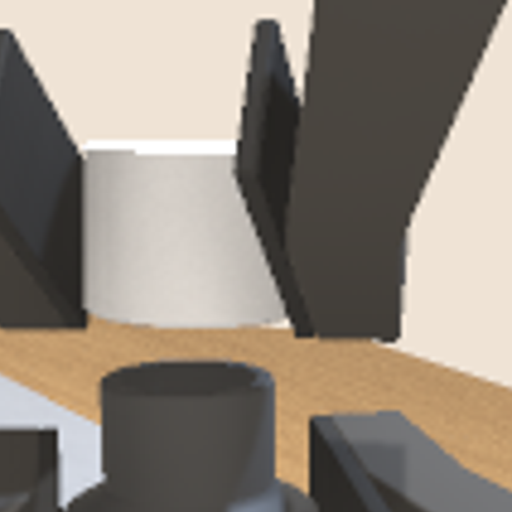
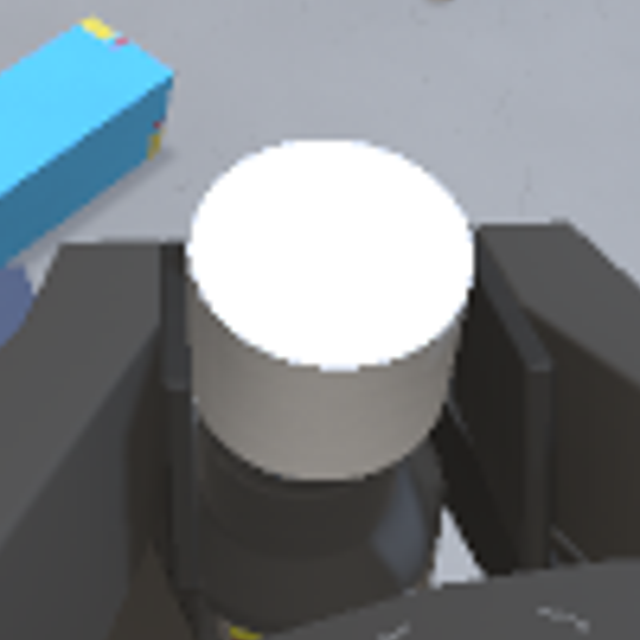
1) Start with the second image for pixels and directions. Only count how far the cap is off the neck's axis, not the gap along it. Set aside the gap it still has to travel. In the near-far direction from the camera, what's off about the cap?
It's too near the camera.
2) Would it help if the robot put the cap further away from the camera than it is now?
Yes
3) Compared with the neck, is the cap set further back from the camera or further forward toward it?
Further forward
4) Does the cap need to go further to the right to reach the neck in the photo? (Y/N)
N
